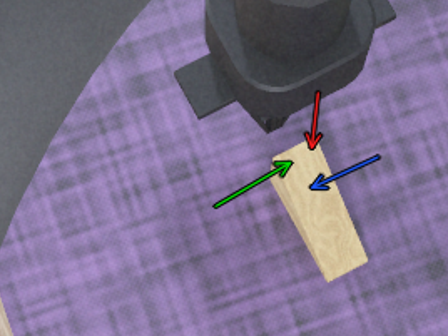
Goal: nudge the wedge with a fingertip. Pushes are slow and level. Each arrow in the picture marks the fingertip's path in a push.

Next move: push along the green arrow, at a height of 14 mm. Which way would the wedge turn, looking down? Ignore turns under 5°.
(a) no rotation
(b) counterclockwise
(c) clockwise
c
